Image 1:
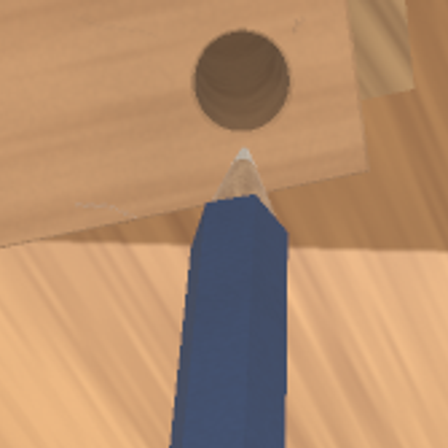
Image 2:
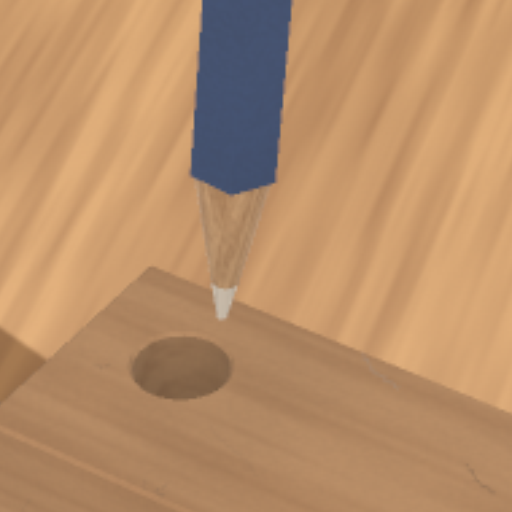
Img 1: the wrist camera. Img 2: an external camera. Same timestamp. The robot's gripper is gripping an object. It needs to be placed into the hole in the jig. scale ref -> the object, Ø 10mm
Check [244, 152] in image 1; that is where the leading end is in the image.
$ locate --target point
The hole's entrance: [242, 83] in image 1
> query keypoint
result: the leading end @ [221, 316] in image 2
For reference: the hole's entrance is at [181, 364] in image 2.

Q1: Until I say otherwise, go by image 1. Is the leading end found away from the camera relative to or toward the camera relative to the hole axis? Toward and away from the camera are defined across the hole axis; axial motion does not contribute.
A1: away

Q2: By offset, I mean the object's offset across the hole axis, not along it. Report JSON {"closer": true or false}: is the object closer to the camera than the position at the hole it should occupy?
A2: {"closer": false}
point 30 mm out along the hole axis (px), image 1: [264, 203]
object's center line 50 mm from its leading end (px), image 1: [230, 389]
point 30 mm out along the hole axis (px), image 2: [175, 135]
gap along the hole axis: 3.0 mm
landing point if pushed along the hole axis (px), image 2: [222, 337]
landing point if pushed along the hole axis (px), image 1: [242, 141]

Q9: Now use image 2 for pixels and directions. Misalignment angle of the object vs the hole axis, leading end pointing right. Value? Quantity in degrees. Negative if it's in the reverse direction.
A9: -4

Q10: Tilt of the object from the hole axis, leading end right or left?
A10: left
